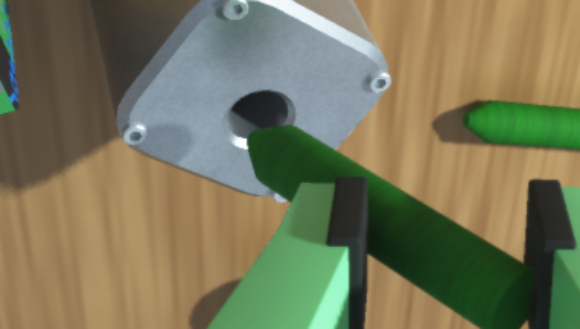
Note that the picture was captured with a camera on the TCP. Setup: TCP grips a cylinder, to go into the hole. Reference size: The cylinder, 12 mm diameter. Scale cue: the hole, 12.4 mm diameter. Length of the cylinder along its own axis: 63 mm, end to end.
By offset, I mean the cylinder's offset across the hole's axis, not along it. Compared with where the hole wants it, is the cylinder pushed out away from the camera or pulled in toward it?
Pulled in

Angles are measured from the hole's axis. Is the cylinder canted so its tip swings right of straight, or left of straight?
Left

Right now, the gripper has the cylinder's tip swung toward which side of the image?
Left

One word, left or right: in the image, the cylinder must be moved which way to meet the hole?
right
